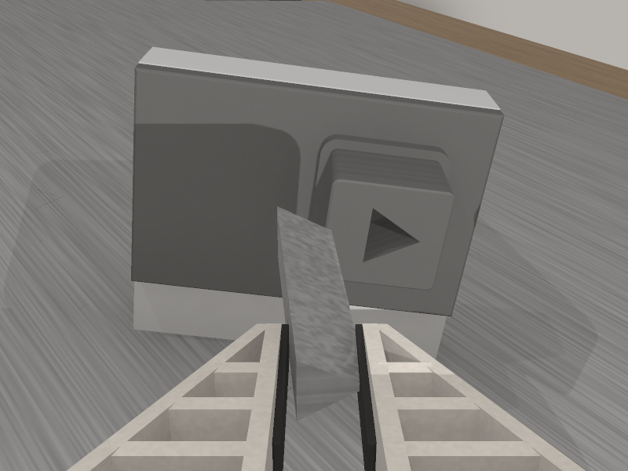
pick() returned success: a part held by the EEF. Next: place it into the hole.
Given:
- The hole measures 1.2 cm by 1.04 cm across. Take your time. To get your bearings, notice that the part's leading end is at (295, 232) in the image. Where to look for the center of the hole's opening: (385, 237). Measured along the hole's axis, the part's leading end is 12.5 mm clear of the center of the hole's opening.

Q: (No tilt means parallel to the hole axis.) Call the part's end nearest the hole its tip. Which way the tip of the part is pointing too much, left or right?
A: It points too much to the left.

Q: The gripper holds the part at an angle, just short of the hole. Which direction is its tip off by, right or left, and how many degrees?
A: Left, 6 degrees

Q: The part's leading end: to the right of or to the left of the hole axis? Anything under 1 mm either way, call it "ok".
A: left

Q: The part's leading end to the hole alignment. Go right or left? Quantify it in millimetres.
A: 16.3 mm right

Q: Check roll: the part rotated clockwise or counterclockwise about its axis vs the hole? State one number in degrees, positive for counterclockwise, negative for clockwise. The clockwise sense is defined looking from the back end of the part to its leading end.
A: +7

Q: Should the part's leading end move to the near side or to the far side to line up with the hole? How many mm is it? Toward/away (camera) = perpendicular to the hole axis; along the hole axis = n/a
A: 9.0 mm to the far side

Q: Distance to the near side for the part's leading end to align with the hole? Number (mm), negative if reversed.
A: -9.0

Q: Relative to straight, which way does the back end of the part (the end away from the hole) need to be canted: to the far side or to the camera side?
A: Camera side

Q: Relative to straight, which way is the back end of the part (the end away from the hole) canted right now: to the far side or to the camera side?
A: Far side
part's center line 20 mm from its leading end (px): (307, 304)
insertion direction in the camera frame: [0.00, -0.45, 0.89]
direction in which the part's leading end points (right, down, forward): [-0.11, -0.55, 0.83]
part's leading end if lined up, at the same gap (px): (391, 269)
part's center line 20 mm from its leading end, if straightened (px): (292, 292)
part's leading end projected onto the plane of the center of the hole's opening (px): (297, 202)
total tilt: 9°
